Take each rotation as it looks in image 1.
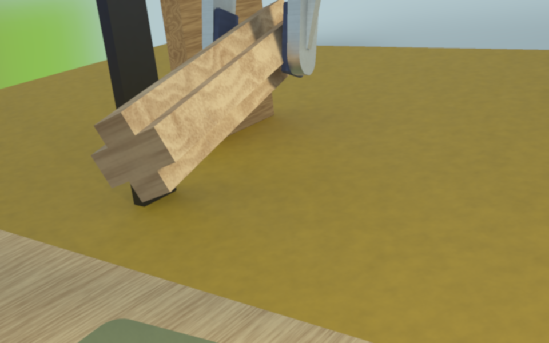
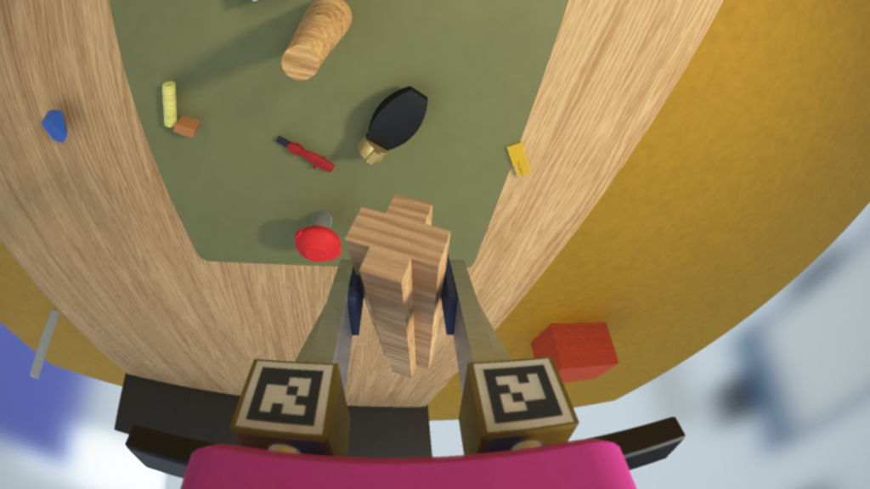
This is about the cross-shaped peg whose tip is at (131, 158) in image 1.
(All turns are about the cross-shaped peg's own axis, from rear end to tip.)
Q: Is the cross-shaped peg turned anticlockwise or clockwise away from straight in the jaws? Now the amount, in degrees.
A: 19 deg anticlockwise
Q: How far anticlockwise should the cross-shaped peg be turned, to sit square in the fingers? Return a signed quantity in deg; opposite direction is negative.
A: -19
